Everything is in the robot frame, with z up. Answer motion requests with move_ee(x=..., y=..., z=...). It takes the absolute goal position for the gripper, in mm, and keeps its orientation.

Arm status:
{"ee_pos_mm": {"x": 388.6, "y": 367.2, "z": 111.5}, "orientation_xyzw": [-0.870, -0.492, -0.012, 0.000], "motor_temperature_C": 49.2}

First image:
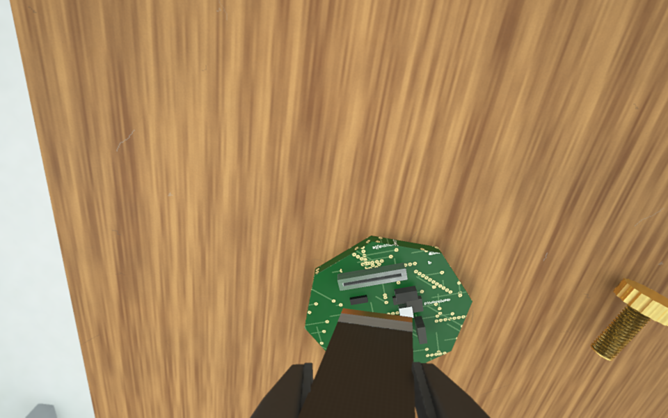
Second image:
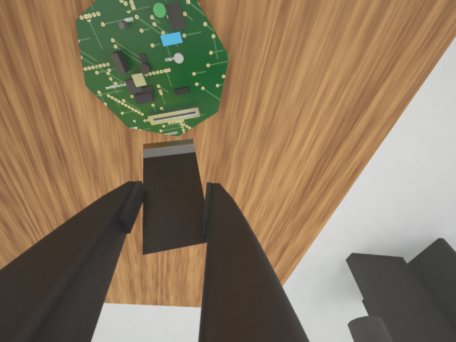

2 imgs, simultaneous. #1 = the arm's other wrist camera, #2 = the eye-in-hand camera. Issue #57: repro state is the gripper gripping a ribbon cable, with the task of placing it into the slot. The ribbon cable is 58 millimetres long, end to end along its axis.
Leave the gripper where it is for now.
move_ee(x=388.6, y=367.2, z=111.5)
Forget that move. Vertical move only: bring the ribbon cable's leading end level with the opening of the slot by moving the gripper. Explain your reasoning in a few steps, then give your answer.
Now at {"x": 388.6, "y": 367.2, "z": 111.5}
Move by {"x": 0.0, "y": 0.0, "z": -25.3}
x: 388.6 + 0.0 = 388.6
y: 367.2 + 0.0 = 367.2
z: 111.5 - 25.3 = 86.2
Final answer: move_ee(x=388.6, y=367.2, z=86.2)
